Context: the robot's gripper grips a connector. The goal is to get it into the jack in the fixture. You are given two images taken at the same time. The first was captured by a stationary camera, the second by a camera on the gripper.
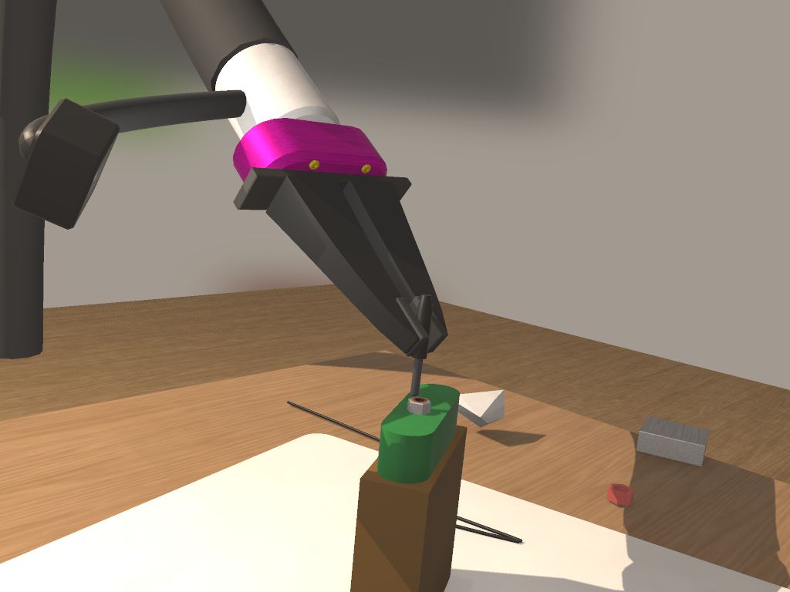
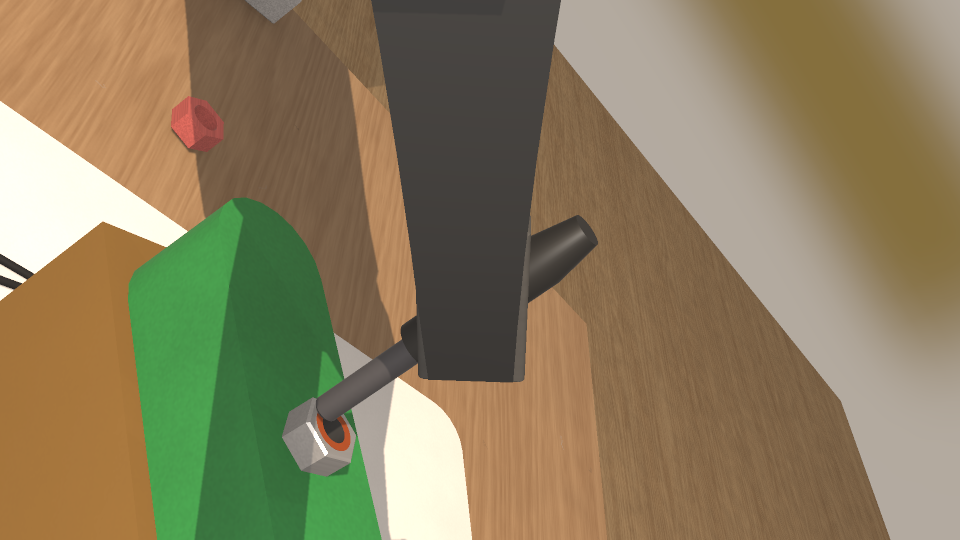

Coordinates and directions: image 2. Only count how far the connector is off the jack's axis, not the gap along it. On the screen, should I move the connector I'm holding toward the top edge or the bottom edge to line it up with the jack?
bottom
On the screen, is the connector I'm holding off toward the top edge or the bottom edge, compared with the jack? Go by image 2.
top
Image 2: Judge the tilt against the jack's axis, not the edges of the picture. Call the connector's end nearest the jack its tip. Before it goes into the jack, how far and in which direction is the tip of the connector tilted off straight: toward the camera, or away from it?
2° toward the camera
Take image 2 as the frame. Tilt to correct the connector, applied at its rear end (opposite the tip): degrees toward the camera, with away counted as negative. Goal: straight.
2°
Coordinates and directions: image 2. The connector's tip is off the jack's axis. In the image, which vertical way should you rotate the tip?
Up
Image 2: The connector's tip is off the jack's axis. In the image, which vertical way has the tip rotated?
Down
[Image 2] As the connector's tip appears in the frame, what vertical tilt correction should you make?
Tip tilted up
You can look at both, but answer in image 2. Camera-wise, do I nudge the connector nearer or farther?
farther
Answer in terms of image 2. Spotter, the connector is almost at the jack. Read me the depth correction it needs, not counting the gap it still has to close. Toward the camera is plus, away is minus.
-2 mm
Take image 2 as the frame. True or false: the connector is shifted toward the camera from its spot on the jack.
True
